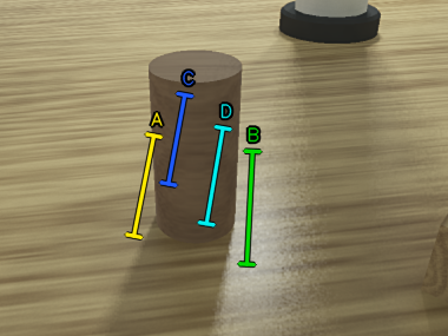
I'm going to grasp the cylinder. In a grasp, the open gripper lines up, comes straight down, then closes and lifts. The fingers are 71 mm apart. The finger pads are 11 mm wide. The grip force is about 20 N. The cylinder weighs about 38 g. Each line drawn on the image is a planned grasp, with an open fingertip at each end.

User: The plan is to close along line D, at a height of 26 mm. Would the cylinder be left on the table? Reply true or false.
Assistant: false
